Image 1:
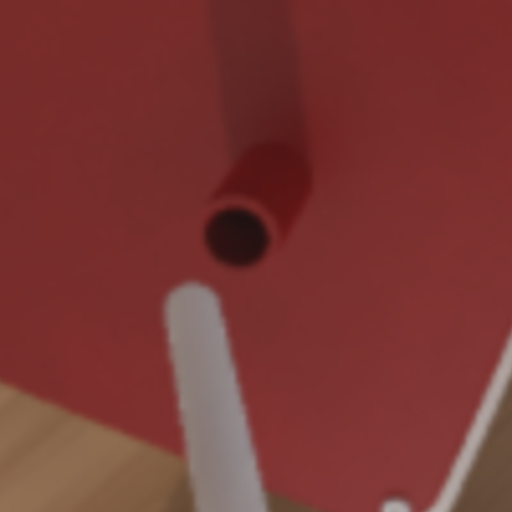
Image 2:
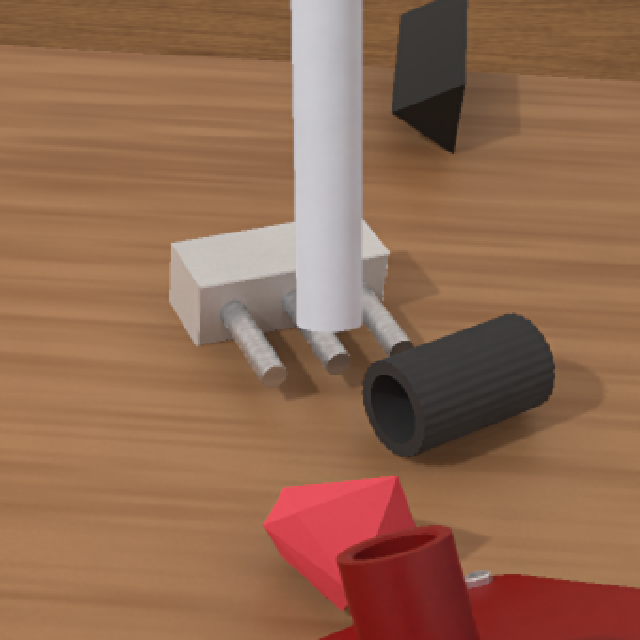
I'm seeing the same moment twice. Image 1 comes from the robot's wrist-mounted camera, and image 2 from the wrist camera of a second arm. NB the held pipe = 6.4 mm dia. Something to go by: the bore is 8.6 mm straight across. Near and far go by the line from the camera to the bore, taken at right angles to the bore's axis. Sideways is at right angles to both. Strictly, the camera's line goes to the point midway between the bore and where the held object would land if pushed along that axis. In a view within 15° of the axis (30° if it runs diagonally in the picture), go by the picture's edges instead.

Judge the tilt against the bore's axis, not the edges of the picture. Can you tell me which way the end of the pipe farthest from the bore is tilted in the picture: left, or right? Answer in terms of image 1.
Right
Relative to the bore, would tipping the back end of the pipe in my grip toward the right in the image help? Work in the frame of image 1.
No
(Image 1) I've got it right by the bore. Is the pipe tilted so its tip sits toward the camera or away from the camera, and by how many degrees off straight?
Tip away from the camera, 10°
